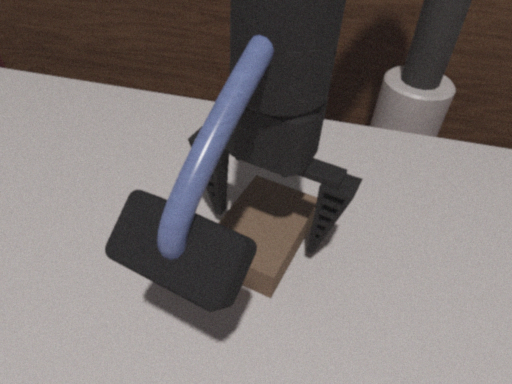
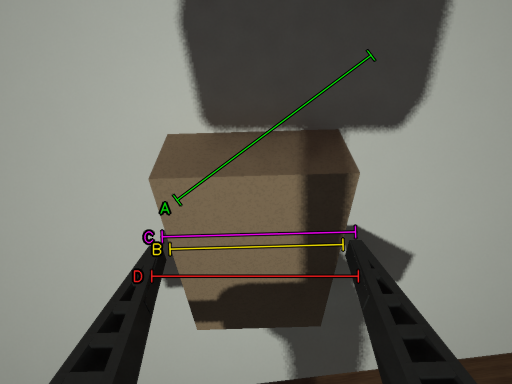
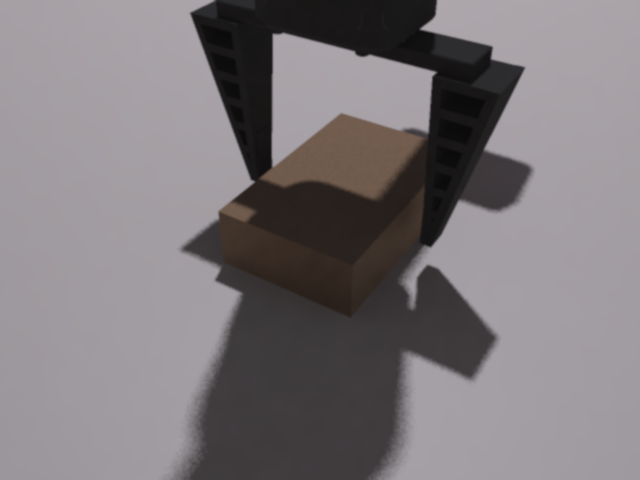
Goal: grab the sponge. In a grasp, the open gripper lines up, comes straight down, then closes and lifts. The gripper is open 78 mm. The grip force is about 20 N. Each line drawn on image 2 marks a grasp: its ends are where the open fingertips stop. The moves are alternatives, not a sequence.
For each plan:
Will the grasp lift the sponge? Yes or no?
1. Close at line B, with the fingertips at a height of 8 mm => Yes
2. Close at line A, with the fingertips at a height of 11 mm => No
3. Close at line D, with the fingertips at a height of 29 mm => No
